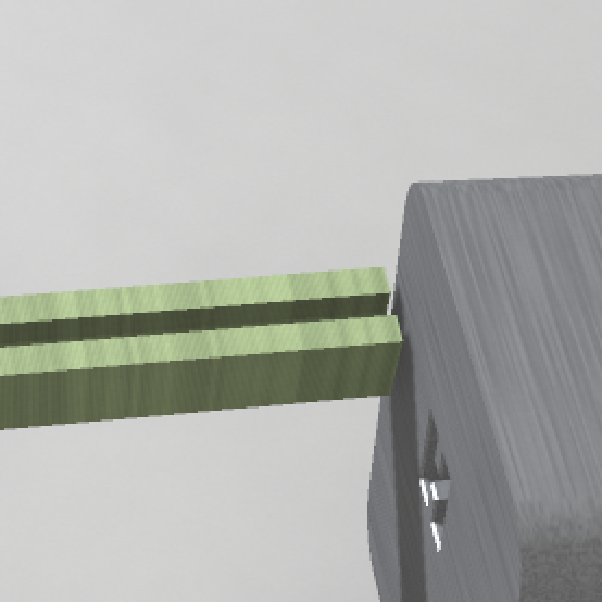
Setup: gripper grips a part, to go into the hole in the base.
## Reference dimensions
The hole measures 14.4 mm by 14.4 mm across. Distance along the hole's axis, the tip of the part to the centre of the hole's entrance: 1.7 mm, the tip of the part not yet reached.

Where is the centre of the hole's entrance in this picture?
(434, 479)

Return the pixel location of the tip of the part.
(387, 331)

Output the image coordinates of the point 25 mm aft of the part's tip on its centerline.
(227, 344)

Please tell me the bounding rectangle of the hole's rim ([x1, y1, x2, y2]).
[420, 417, 449, 541]

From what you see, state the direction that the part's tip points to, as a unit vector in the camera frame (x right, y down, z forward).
[0.97, -0.11, 0.21]

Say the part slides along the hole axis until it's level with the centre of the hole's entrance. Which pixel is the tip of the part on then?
(398, 330)

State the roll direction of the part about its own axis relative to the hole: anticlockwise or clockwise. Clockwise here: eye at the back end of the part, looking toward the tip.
clockwise

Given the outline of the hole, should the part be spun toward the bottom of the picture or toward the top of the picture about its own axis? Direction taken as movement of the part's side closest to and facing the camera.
up

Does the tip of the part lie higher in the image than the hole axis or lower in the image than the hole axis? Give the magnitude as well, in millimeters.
23 mm higher

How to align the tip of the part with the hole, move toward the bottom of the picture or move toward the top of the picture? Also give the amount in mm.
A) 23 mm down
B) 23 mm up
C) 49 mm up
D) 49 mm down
A

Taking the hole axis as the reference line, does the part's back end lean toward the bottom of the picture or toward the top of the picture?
down

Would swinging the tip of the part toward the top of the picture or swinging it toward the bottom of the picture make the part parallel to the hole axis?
down

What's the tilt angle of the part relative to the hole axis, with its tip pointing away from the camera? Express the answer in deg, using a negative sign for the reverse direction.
1

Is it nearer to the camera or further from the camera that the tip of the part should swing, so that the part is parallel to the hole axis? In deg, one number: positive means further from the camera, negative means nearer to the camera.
-1

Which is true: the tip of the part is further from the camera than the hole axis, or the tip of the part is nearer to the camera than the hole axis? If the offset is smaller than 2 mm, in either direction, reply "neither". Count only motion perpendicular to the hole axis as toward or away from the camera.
further

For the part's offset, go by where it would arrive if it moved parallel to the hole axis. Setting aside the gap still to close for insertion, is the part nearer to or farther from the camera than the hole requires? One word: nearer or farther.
farther

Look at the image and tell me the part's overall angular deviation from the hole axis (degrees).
2
